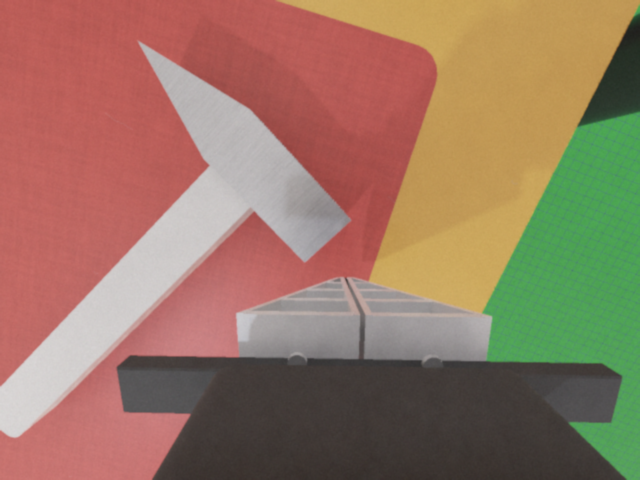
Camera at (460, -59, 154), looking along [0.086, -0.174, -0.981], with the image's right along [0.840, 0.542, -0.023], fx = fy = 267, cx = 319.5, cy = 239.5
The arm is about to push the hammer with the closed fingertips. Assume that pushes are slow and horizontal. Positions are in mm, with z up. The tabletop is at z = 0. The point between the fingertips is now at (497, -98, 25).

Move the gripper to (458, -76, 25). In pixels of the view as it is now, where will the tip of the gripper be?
(304, 214)

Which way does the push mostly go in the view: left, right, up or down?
up

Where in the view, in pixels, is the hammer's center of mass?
(246, 185)

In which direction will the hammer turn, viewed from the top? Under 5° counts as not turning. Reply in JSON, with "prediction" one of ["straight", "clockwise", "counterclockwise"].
{"prediction": "counterclockwise"}
